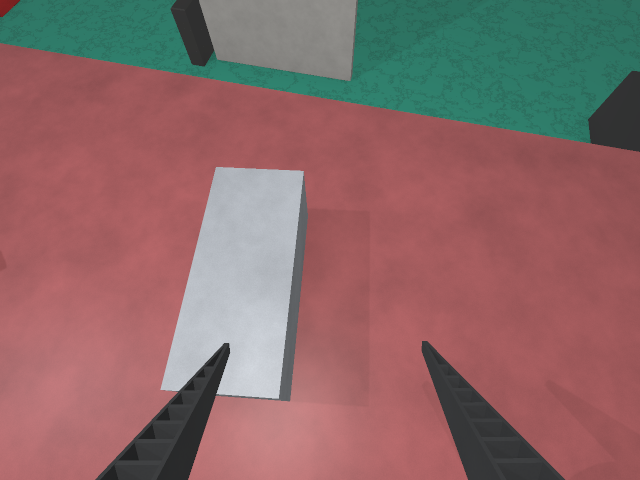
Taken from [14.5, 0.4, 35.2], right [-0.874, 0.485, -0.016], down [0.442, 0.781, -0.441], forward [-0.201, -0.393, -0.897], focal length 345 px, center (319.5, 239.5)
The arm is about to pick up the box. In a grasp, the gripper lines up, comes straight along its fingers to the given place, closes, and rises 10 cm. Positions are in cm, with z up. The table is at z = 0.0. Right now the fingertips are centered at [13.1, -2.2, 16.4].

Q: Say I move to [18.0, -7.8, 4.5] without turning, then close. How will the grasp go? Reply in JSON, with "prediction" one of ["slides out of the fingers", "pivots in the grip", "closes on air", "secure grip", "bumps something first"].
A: {"prediction": "secure grip"}

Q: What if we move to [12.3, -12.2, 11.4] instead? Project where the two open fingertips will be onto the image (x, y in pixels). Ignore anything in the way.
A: [205, 237] and [336, 235]

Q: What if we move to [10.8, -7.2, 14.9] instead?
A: [239, 262] and [398, 260]

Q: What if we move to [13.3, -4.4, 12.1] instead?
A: [230, 329] and [382, 328]

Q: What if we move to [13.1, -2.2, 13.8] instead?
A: [240, 354] and [410, 353]

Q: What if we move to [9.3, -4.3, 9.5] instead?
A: [289, 312] and [423, 311]

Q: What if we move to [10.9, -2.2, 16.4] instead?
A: [267, 326] and [455, 325]

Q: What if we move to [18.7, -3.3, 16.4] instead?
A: [119, 383] and [318, 382]

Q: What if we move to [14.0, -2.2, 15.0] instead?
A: [221, 359] and [402, 358]
